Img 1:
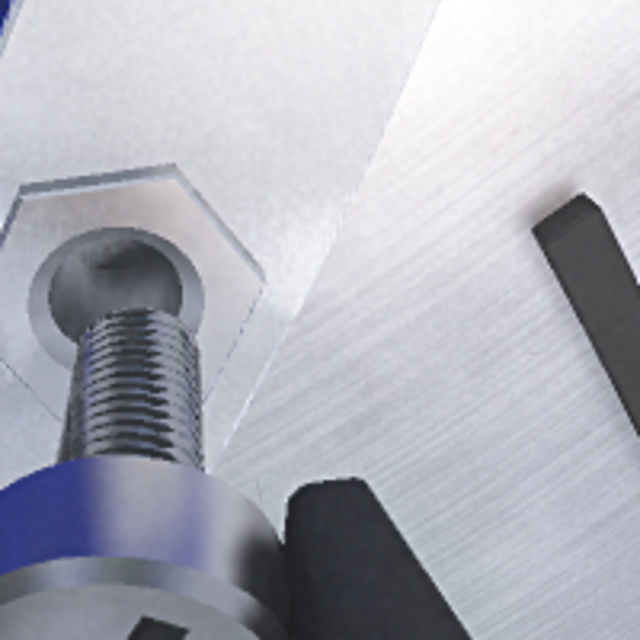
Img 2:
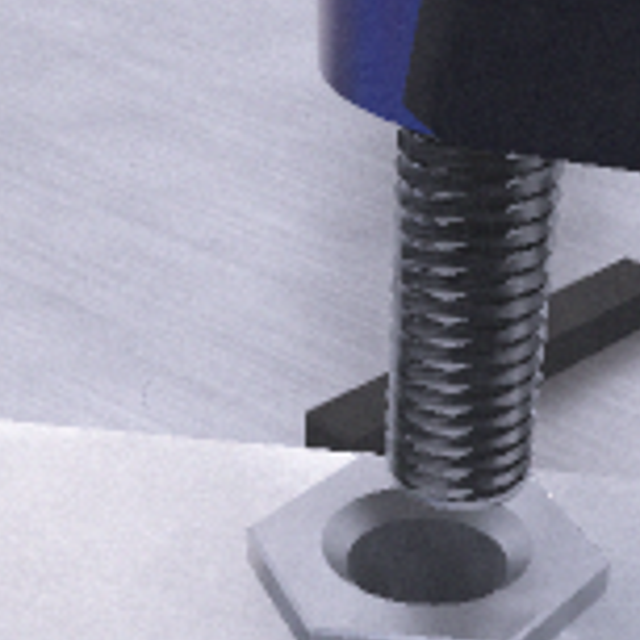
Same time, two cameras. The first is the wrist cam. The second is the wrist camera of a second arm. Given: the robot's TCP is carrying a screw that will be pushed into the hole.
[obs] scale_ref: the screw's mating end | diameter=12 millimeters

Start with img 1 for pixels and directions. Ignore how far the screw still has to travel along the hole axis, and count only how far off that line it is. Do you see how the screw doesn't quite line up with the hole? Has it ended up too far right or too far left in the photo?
It's ended up too far right.
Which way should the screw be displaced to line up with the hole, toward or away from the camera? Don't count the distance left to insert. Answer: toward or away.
toward
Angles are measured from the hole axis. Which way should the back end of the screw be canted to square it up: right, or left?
It should be canted right.
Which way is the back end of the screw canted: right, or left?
It's canted left.
